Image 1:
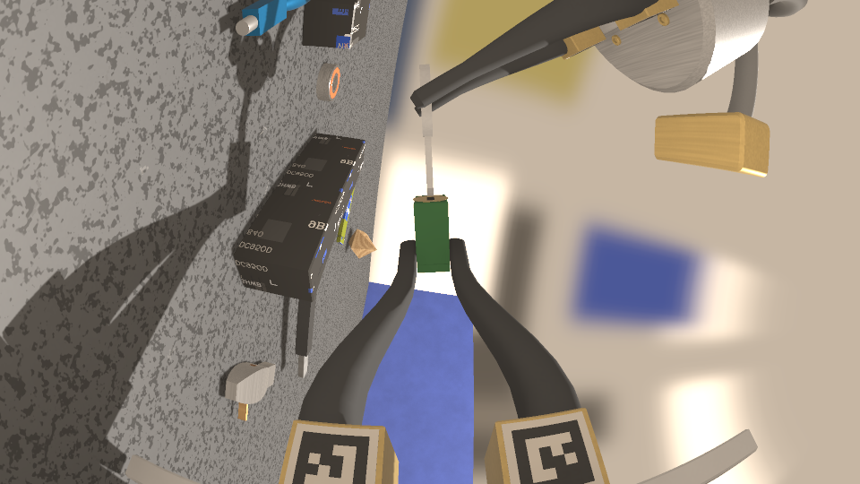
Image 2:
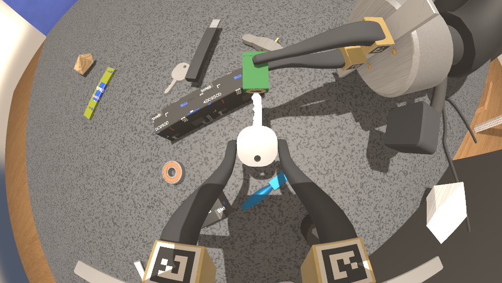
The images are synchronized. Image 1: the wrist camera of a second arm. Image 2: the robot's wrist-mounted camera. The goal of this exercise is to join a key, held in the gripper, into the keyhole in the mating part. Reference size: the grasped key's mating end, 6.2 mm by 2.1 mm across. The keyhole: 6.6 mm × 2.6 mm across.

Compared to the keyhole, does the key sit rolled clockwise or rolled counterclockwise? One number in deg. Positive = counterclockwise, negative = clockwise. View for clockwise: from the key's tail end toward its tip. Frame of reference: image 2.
0
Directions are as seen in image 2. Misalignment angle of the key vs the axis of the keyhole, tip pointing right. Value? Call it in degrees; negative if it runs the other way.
0
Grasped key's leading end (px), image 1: [430, 195]
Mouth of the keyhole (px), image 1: [430, 198]
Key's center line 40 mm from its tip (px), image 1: [425, 78]
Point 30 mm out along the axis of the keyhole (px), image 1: [426, 110]
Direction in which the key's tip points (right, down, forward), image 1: [0.04, 0.95, 0.30]
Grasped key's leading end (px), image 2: [256, 92]
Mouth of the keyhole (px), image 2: [256, 91]
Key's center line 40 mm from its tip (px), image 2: [257, 159]
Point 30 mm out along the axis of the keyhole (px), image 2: [257, 141]
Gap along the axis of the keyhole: 1.1 mm
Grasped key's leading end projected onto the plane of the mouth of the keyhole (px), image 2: [256, 91]
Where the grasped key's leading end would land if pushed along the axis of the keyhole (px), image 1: [430, 198]
